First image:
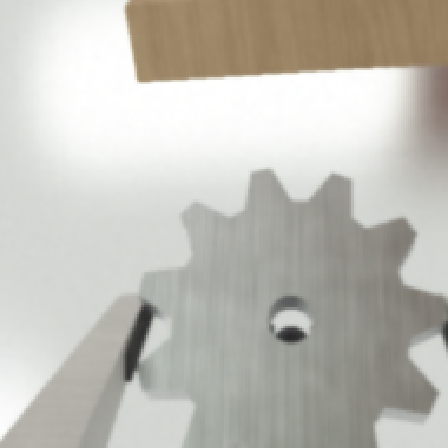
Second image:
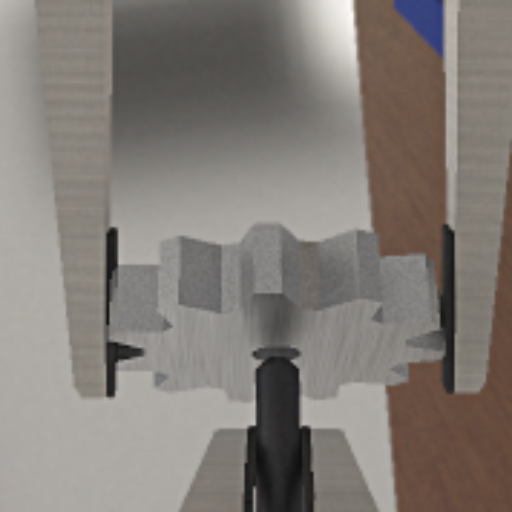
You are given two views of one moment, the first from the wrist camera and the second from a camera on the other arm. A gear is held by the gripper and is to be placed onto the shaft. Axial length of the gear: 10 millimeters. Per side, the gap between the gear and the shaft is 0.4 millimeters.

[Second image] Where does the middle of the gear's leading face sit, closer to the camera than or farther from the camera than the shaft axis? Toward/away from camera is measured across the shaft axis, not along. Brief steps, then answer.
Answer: Leading end at [276, 354], shaft at [277, 359]
Gap along the axis ≈ 1.3 mm
Pushed straight on, it lands at [276, 363]
Its miss has a component of 3.4 px farther from the camera
Scale that way ≈ 2.09 px/mm
Offset = 3.4 / 2.09 = 1.6 mm
Answer: farther
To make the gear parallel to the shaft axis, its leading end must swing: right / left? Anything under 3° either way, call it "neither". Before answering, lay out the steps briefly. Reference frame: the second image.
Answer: Leading end at [276, 354]
10 mm back along its center line: [275, 289]
If it were straight, that would be at [275, 289]
The difference has a component of 0.0 px left
At about 6.47 px/mm, that's 0.0 / 6.47 = 0.0 mm
Its rear end leans asin(0.0 / 10) = 0° that way
Answer: neither
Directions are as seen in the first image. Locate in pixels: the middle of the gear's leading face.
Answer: [291, 332]
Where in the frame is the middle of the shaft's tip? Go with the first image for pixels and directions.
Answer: [291, 344]
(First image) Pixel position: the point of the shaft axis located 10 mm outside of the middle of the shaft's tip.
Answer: [291, 331]
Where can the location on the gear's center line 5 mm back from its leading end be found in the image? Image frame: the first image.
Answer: [290, 325]
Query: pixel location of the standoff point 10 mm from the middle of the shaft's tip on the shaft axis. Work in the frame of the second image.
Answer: [275, 293]
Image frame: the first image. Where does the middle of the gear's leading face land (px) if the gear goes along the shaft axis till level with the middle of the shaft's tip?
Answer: [291, 333]
